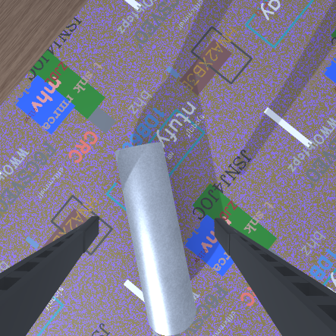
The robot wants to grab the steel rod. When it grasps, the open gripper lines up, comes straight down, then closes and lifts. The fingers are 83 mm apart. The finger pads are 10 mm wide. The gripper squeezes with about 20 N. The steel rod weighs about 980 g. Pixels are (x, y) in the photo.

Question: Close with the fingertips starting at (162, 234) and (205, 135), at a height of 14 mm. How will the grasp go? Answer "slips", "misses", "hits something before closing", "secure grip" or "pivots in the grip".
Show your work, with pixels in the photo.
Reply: Way in: a finger hits the steel rod at (156, 246).
Answer: hits something before closing
